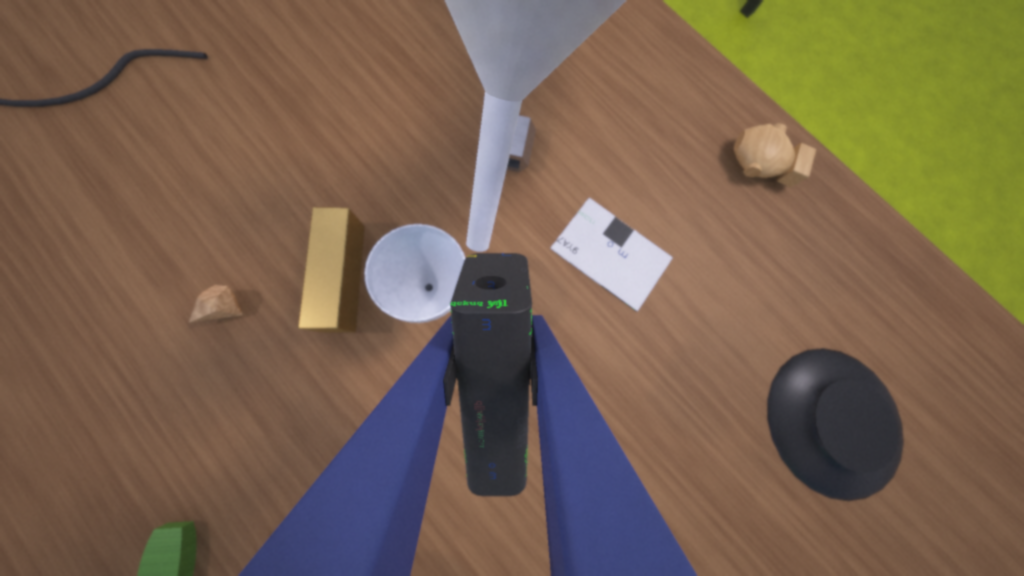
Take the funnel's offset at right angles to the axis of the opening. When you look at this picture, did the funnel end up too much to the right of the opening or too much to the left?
left

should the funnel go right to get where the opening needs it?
yes

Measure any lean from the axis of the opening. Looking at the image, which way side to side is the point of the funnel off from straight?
Left

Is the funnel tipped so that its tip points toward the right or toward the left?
Its tip points toward the left.

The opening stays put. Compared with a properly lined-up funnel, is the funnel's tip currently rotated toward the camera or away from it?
The tip is rotated 15.7° away from the camera.

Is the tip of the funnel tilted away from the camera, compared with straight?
Yes
